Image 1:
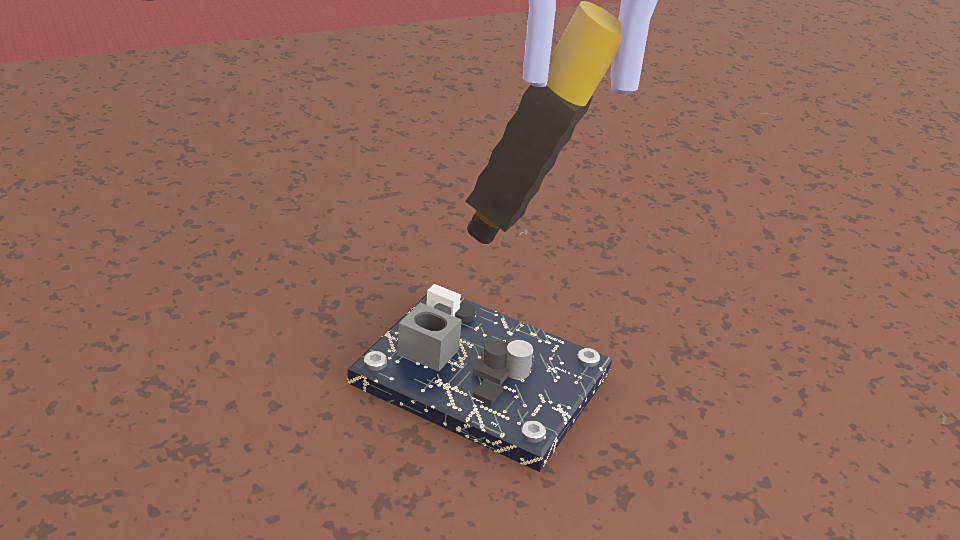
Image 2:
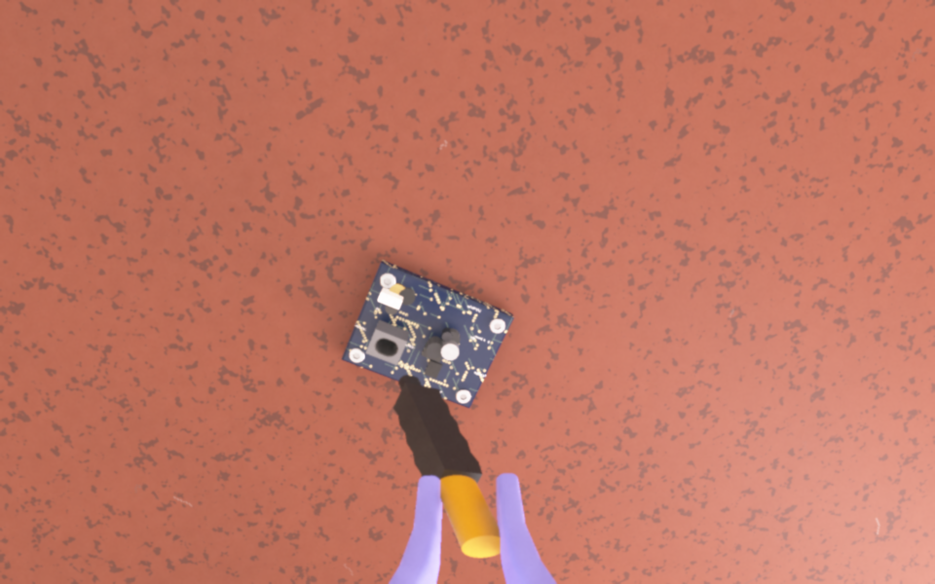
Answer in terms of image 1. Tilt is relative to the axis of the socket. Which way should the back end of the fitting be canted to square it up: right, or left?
It should be canted left.
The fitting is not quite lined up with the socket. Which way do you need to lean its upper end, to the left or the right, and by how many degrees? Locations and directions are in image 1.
To the left, 17.9°
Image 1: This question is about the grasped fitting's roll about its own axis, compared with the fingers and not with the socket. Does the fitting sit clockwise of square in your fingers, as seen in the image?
Yes
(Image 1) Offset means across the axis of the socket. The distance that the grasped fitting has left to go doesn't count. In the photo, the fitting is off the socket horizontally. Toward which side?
The right side
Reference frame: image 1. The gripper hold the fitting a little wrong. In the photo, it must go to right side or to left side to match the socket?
Left side
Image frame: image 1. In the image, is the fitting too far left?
No
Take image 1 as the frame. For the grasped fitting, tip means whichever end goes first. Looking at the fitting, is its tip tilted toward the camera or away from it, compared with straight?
away
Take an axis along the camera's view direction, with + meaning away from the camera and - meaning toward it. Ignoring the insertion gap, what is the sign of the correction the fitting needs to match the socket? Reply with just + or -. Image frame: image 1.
+
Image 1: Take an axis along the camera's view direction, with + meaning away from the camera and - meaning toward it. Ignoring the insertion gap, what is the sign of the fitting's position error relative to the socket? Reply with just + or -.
-
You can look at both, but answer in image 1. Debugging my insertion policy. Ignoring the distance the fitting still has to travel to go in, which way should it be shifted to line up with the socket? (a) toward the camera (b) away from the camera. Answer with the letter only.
b
